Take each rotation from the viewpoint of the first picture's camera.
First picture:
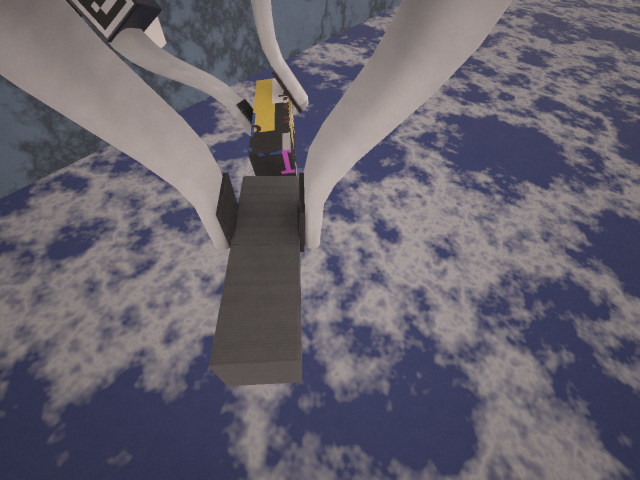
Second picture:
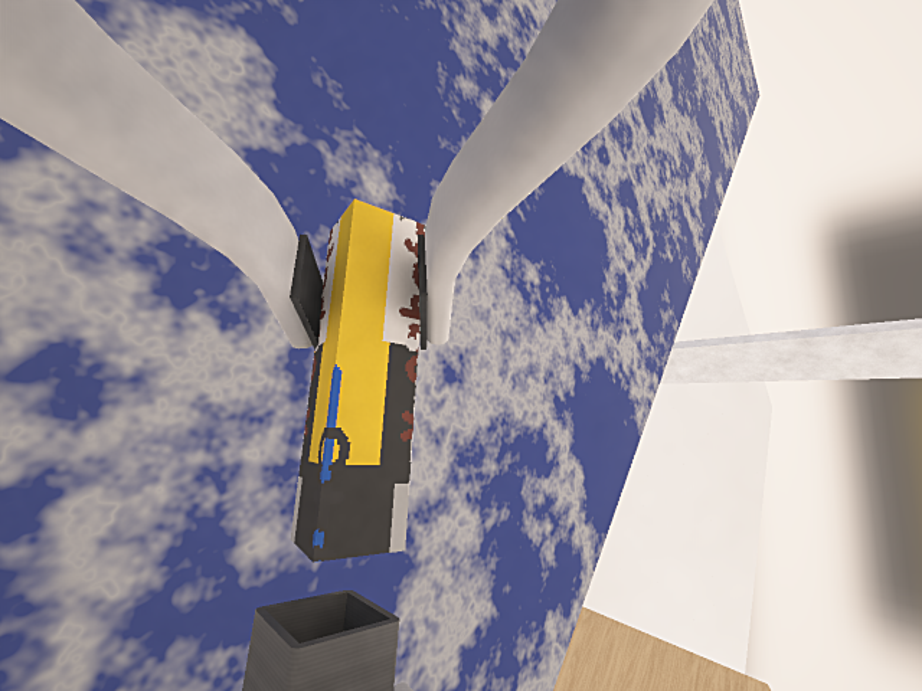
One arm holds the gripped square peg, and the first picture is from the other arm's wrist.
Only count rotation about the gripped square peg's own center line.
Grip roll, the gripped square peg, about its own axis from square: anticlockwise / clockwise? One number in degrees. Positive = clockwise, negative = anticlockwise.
28
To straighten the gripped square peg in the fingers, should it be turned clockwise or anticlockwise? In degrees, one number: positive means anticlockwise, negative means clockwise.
28
